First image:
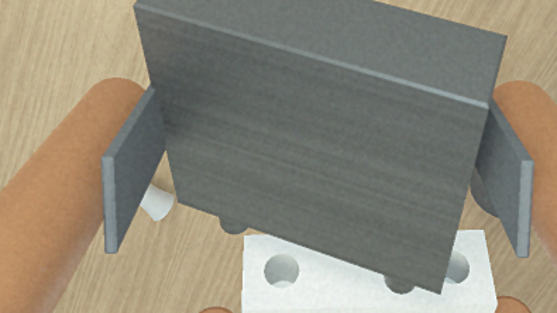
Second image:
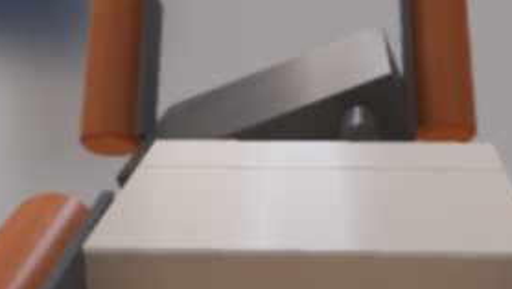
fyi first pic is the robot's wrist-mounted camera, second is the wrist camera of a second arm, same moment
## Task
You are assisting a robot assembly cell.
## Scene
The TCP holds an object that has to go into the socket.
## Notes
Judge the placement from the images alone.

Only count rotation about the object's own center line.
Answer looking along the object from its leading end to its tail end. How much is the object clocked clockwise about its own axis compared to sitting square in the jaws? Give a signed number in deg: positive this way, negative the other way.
-20
